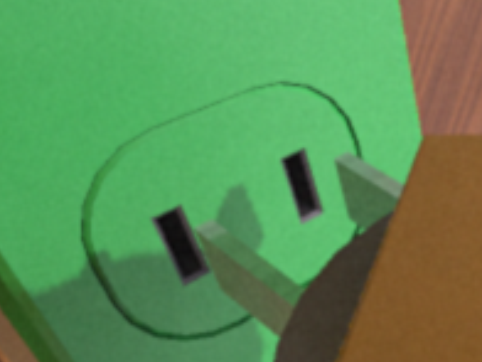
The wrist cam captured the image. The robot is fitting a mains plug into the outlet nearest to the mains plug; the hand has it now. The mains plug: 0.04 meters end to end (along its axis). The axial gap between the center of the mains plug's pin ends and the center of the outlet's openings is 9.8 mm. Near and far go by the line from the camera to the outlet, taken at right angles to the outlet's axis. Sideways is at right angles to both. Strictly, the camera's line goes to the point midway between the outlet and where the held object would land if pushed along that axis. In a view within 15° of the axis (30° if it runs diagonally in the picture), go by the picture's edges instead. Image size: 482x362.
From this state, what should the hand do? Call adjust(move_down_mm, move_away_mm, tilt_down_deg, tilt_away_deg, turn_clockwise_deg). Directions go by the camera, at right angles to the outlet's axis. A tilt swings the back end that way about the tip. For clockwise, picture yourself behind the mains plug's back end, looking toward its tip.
adjust(1.7, 4.4, -1, -2, 1)
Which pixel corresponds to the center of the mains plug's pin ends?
x=283, y=217
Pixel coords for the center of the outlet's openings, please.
x=245, y=215
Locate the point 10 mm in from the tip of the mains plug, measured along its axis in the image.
x=359, y=270
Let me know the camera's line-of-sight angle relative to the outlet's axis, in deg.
37
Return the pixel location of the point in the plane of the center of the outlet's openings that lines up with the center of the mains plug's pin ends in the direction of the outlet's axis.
x=220, y=176
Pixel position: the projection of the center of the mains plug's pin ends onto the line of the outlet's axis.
x=307, y=256
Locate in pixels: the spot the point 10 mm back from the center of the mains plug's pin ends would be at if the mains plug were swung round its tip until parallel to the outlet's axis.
x=358, y=265
